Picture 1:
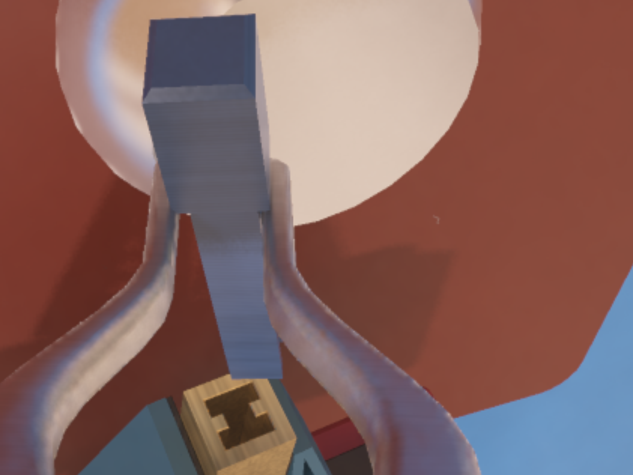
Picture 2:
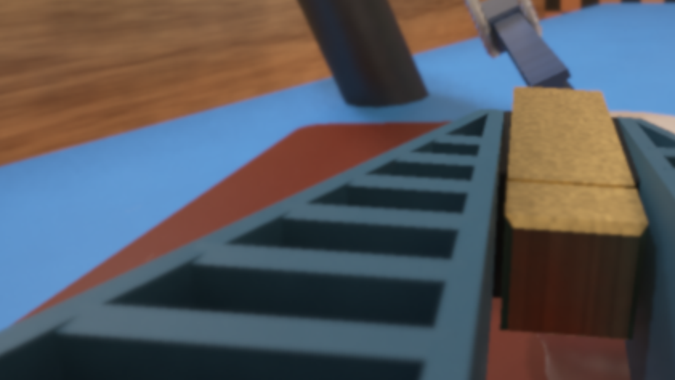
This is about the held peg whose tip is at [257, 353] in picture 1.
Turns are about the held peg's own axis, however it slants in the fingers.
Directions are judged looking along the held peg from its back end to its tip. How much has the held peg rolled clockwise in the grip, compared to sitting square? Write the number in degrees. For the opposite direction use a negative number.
0

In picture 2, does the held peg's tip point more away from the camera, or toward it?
Toward

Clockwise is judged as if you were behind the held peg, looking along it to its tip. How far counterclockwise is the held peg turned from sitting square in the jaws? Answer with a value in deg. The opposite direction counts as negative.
0
